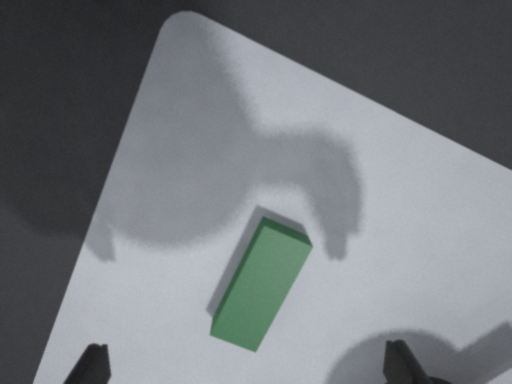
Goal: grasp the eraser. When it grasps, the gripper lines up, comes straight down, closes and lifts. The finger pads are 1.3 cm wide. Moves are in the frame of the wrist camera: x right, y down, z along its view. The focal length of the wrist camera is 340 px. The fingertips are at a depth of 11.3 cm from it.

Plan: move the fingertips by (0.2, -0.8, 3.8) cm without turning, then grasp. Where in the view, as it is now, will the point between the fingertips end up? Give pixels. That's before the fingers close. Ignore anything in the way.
(253, 297)

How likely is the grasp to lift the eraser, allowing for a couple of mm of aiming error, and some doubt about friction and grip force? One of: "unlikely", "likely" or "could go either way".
likely
